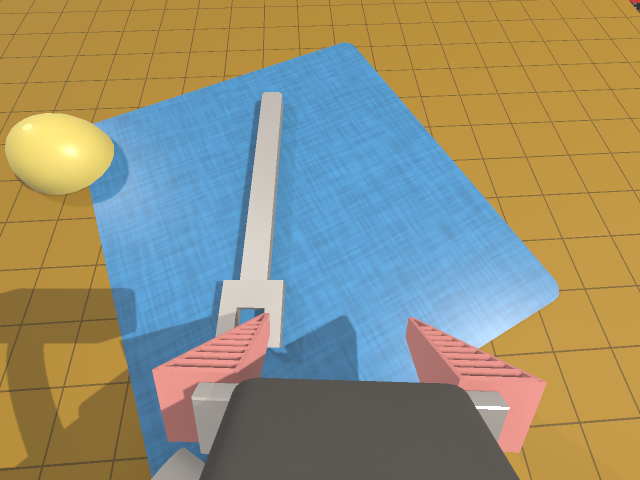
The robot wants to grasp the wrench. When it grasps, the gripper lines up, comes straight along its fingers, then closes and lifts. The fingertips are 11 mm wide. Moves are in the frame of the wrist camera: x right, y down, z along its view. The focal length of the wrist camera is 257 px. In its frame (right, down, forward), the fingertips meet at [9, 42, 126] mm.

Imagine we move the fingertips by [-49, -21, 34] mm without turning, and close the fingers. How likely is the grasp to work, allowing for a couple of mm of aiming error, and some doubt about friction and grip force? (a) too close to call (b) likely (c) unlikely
b

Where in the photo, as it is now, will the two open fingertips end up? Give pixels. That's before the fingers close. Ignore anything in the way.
[202, 271] and [309, 275]

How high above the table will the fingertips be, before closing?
8 mm

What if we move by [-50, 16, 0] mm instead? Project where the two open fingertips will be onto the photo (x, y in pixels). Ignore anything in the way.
[167, 355] and [304, 359]

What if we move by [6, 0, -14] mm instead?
[276, 333] and [430, 338]

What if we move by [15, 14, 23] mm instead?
[302, 335] and [419, 338]
